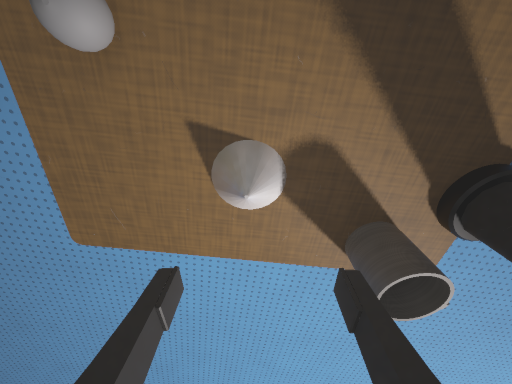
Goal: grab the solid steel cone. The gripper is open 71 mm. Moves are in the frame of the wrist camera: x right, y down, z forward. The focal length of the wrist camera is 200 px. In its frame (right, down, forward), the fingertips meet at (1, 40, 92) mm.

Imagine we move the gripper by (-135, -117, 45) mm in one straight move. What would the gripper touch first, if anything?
Nothing
